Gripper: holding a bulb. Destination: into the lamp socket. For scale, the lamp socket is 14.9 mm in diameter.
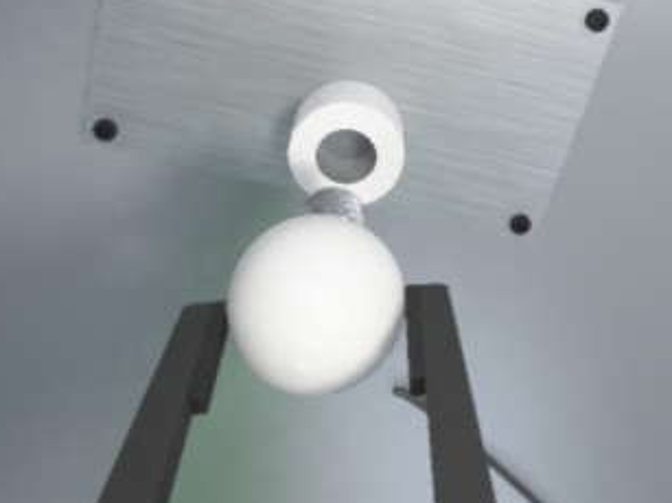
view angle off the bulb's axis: 29.7 degrees
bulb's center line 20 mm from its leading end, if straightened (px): (328, 266)
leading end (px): (333, 213)
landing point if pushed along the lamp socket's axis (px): (339, 159)
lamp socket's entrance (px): (346, 156)
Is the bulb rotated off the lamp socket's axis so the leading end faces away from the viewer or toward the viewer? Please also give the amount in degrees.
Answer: 0.2 degrees away
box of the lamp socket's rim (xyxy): [315, 128, 376, 184]
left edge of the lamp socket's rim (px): (315, 154)
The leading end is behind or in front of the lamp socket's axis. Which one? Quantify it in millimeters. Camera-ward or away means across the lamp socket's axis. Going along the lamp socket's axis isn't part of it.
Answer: 1 mm behind
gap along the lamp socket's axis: 26 mm
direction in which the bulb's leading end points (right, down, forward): [-0.02, -0.38, 0.93]
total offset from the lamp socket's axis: 2 mm
